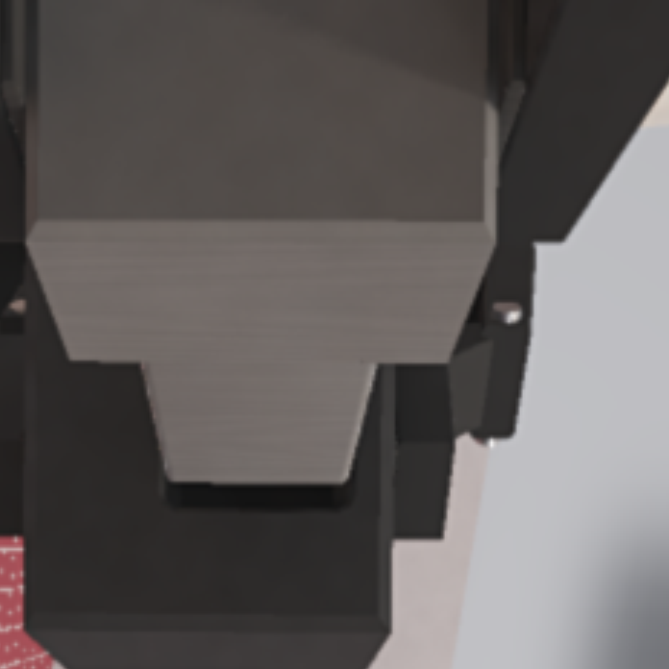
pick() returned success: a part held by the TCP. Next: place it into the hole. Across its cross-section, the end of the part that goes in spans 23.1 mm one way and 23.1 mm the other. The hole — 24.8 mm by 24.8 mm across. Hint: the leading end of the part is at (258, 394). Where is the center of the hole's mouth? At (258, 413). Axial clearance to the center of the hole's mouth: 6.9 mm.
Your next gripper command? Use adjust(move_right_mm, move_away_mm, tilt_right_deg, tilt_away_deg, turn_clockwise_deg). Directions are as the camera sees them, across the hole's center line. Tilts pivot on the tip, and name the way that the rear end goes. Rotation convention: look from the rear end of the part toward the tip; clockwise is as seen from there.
adjust(0.0, 0.0, 0, 0, 0)
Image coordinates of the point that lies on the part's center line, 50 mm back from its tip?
(260, 186)
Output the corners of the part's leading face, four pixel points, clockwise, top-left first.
(178, 311), (340, 312), (338, 476), (176, 475)
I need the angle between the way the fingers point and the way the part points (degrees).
0.0°
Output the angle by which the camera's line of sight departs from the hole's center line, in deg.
19.0°
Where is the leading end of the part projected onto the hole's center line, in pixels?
(258, 394)
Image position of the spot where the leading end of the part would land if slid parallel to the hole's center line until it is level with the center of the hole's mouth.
(258, 413)
